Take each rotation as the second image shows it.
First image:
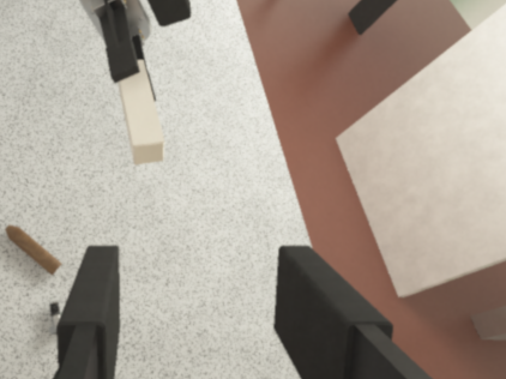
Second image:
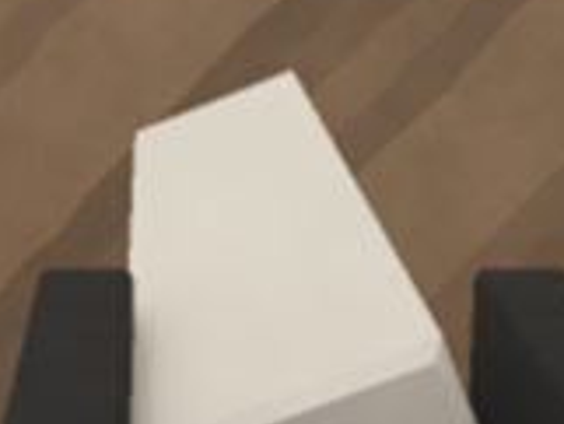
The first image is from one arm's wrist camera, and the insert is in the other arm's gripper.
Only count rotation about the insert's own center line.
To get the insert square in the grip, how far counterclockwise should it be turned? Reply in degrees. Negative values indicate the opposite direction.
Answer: -22

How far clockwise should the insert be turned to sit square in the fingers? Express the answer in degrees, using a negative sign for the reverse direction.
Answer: 22

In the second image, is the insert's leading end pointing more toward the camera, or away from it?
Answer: away
